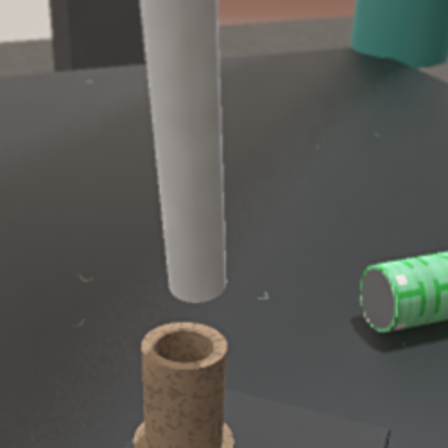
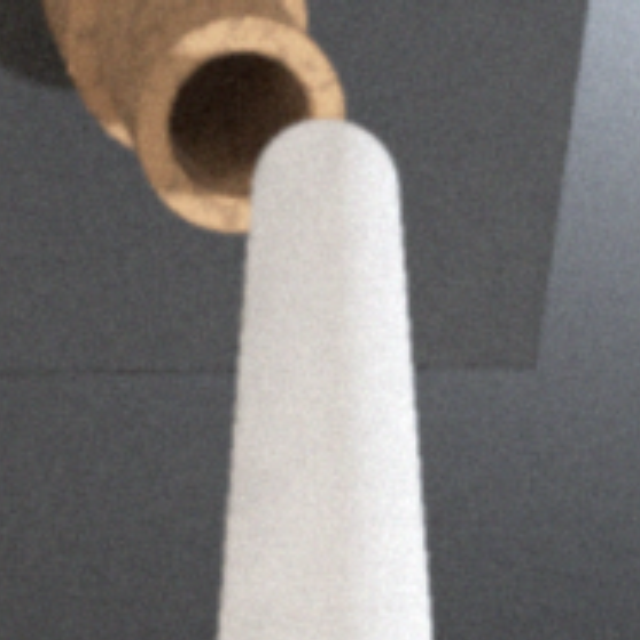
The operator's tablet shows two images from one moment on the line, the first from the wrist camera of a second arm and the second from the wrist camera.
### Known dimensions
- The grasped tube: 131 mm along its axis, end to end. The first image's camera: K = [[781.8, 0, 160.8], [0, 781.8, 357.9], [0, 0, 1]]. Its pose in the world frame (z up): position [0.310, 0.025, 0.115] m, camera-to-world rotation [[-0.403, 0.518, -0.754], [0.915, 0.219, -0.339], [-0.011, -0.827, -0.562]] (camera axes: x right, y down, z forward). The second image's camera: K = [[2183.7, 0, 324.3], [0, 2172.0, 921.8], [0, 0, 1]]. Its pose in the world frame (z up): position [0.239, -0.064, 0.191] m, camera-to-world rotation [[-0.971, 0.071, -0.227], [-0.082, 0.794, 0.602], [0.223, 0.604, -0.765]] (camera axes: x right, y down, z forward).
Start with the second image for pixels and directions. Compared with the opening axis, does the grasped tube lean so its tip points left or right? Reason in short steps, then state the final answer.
Tip at (324, 192)
50 mm back along its center line: (324, 562)
If it were straight, that would be at (556, 550)
The difference has a component of 226.3 px left
At about 20.3 px/mm, that's 226.3 / 20.3 = 11.1 mm
Its back end leans asin(11.1 / 50) = 13° that way, so its tip points right
=> Right
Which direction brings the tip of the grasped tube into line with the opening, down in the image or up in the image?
Up
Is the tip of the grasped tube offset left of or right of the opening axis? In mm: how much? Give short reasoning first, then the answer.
Tip at (324, 192), opening at (241, 127)
Gap along the axis ≈ 10.3 mm
Pushed straight in, it lands at (291, 140)
Its miss has a component of 49.8 px right
Scale that way ≈ 14.25 px/mm
Offset = 49.8 / 14.25 = 3.5 mm
=> Right, 3.5 mm
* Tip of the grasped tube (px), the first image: (197, 283)
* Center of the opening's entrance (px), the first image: (184, 344)
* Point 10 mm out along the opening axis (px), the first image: (184, 293)
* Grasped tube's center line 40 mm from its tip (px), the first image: (182, 49)
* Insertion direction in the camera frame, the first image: [0.01, 0.83, 0.56]
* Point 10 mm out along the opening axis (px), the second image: (271, 177)
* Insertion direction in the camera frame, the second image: [-0.22, -0.60, 0.77]
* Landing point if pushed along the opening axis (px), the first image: (196, 335)
